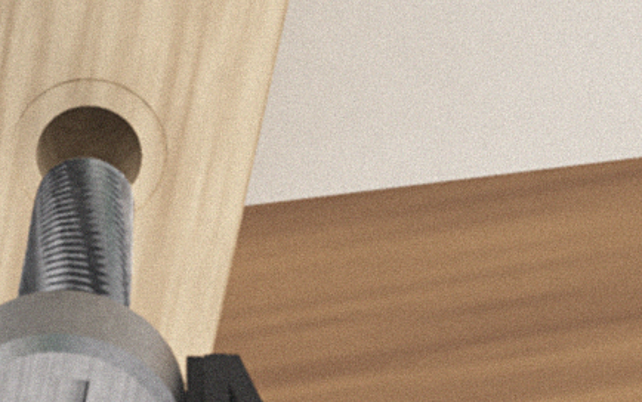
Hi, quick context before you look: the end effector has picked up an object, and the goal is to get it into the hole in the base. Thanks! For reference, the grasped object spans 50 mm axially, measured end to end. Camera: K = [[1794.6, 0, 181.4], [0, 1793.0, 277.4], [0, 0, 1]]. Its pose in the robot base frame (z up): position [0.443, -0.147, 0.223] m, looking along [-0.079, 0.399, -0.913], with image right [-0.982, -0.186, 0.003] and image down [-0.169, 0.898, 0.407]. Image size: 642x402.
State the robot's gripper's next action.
It's lined up and straight, so guide it straight in.
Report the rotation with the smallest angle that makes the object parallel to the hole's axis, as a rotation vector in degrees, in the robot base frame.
[0, 0, 0]
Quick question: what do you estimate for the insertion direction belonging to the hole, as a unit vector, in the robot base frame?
[0.00, 0.00, -1.00]
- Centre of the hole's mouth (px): [89, 155]
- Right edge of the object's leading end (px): [132, 207]
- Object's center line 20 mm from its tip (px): [75, 285]
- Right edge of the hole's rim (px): [142, 162]
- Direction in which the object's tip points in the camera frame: [-0.01, -0.41, 0.91]
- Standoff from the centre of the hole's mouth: 12.0 mm
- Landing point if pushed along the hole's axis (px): [89, 159]
